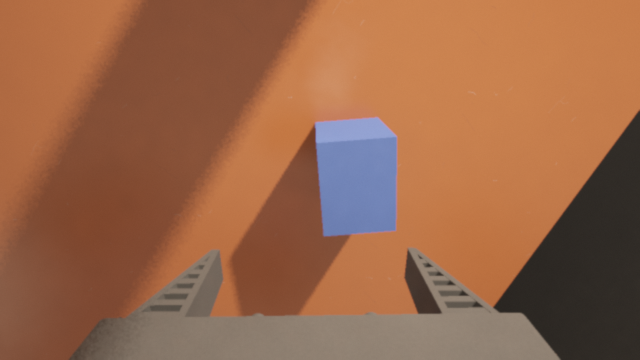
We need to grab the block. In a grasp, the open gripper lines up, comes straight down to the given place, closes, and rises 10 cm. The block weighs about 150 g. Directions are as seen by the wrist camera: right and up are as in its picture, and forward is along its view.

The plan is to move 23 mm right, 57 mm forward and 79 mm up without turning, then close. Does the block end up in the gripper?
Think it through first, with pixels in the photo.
Open fingertips: (282, 122) and (416, 122)
Their height above the table: 25 mm
Way in: clear.
The fingers overlap it by 35 mm from their tips.
Width at the pads: 45 mm
Once gripped, the pads press on it head-on.
Weight: about 150 g
Center of mass: (352, 172), 30 mm horizontally from the middle of where it's gripped
The pads can hold that.
Answer: Yes
